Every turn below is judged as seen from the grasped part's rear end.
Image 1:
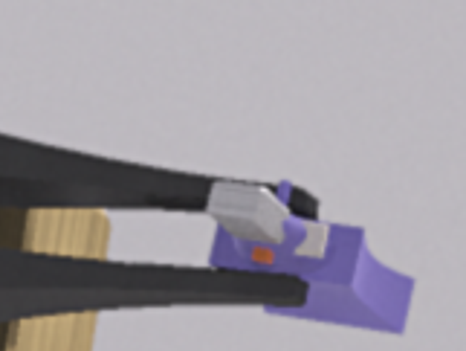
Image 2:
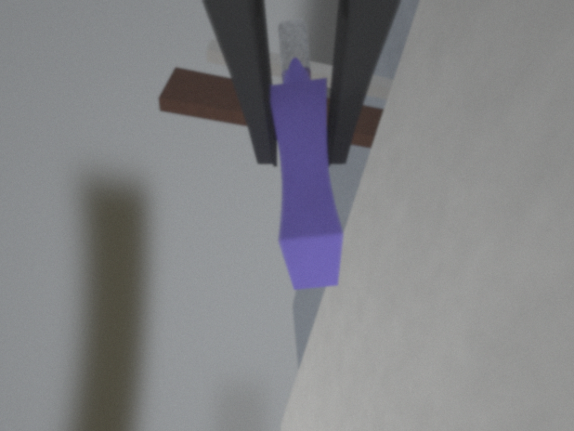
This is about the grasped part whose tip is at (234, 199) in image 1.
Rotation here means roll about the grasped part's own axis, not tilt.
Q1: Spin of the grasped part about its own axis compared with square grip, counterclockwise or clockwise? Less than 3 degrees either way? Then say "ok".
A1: counterclockwise
